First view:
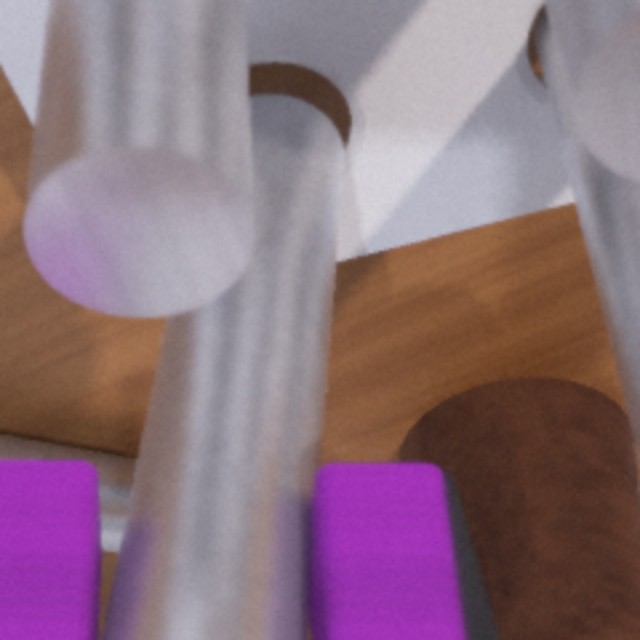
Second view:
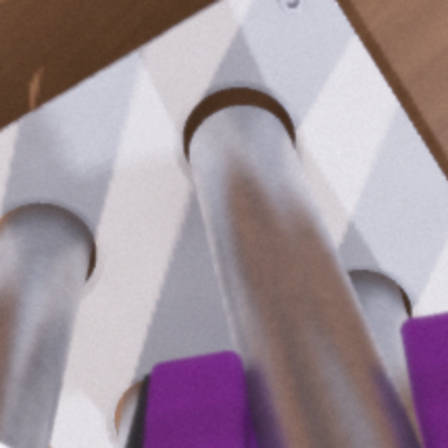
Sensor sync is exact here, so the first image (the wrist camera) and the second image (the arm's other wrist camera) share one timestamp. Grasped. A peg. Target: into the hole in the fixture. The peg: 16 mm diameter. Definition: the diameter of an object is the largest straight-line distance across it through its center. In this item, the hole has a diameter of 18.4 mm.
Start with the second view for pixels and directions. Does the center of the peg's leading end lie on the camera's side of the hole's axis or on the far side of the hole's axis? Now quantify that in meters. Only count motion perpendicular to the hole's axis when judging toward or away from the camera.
0.0001 m to the camera's side
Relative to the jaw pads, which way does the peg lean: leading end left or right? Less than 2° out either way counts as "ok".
left
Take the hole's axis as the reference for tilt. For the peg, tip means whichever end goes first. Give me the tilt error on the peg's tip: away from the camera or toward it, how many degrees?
Toward the camera, 4.2°
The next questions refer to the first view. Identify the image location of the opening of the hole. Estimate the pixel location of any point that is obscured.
[272, 134]
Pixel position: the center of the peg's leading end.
[272, 156]
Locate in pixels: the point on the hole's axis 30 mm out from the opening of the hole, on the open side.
[282, 324]
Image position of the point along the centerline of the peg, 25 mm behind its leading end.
[252, 298]
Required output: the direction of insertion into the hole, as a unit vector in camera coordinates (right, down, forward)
[-0.01, -0.77, 0.64]
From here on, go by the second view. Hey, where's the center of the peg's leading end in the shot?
[239, 151]
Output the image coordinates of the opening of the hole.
[239, 142]
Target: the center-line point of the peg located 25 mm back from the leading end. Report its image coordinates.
[268, 237]
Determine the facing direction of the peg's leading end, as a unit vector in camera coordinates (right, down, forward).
[-0.13, -0.34, 0.93]
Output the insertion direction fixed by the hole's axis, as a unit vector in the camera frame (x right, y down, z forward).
[0.00, -0.28, 0.96]
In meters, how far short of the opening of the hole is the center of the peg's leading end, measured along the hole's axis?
0.0038 m
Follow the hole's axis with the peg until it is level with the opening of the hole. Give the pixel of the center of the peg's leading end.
[239, 141]
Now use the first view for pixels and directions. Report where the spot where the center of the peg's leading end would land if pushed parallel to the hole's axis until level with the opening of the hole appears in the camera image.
[271, 135]
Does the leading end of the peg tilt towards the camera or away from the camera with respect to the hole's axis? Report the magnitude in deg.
6.0° away
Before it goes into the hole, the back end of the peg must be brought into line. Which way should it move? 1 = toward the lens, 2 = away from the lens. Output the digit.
2
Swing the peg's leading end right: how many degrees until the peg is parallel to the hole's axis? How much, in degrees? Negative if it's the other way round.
-6.3
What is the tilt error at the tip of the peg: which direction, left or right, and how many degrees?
Right, 6.3°
